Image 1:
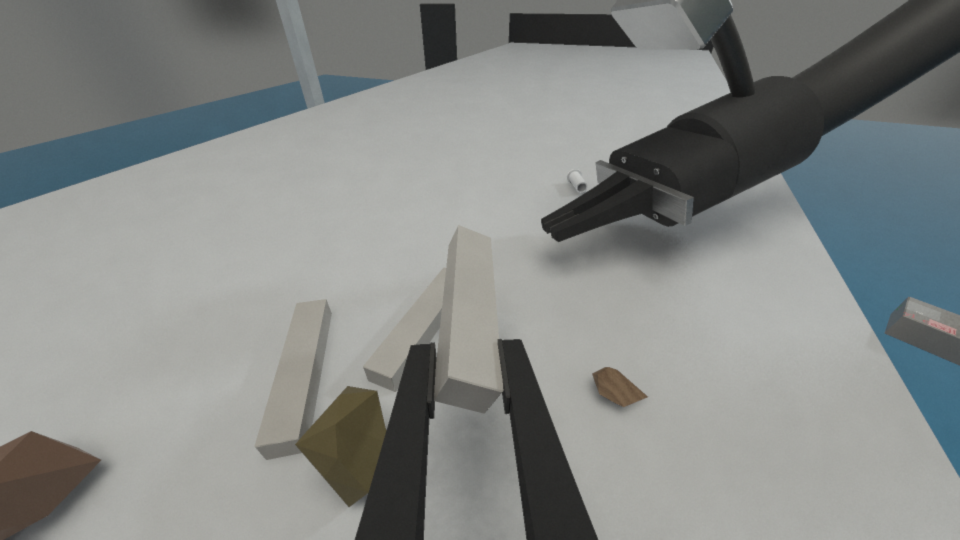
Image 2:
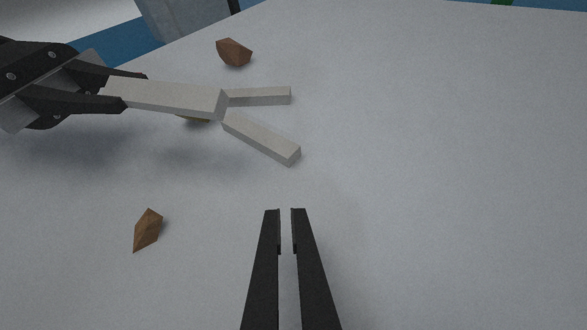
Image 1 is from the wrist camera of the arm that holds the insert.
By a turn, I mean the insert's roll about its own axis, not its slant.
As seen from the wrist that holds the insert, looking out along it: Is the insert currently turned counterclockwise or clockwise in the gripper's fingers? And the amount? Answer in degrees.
clockwise, 25°
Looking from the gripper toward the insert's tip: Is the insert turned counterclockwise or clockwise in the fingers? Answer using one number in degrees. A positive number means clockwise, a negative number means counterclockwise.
25
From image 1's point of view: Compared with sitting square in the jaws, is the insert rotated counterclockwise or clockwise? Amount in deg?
clockwise, 25°
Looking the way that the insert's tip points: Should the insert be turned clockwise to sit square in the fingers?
no
